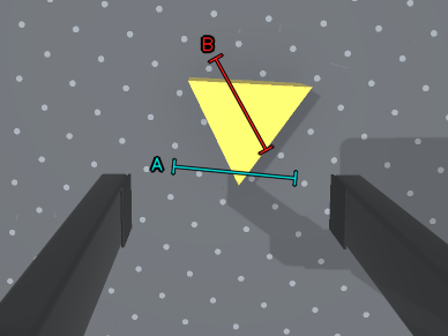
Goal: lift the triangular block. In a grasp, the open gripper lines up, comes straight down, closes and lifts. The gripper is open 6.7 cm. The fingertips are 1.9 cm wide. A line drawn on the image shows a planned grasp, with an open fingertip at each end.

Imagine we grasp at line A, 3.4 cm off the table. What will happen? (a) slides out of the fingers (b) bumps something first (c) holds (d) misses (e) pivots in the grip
d
